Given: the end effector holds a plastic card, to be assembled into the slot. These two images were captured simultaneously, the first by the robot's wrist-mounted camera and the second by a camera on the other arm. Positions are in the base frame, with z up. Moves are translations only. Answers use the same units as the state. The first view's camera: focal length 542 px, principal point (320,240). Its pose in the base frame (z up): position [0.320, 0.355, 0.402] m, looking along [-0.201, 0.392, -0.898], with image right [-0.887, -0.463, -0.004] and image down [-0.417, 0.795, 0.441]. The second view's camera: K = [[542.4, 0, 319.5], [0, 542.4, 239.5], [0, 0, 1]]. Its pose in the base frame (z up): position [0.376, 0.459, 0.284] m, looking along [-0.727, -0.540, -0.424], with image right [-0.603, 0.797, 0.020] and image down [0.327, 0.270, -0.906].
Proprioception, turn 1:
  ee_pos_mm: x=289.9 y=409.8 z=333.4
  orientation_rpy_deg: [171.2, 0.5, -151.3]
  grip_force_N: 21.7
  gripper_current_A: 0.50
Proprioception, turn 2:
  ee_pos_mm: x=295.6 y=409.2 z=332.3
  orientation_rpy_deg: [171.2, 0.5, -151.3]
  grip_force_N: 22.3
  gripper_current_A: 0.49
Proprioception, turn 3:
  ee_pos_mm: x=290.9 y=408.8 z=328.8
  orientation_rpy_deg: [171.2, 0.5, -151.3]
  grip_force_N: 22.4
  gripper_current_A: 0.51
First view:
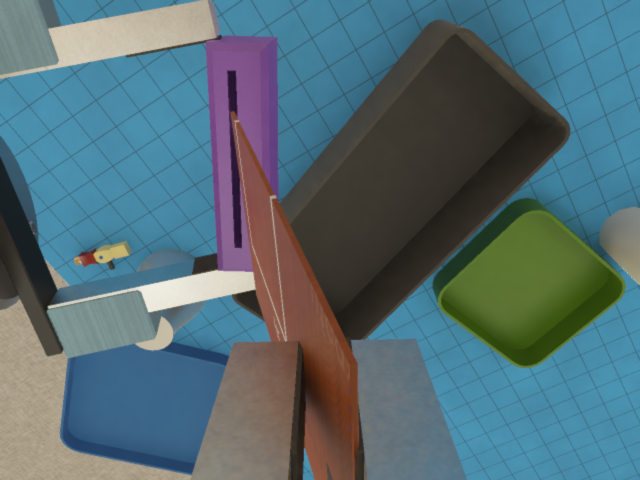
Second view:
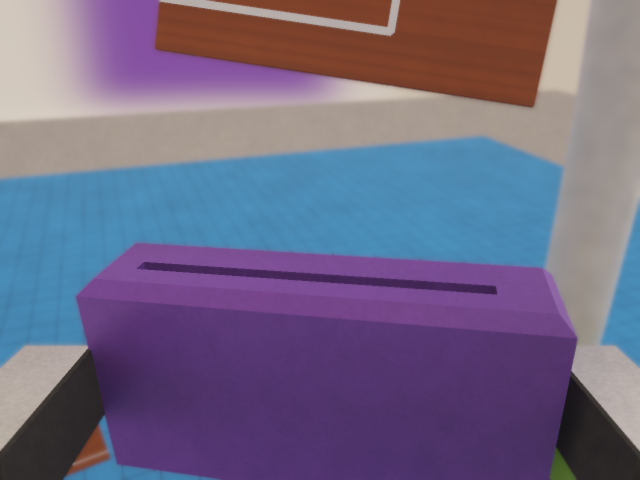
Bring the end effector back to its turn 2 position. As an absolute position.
x=295.6 y=409.2 z=332.3

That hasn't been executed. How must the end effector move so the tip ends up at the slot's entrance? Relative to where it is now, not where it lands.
x=7.5 y=0.3 z=-28.6
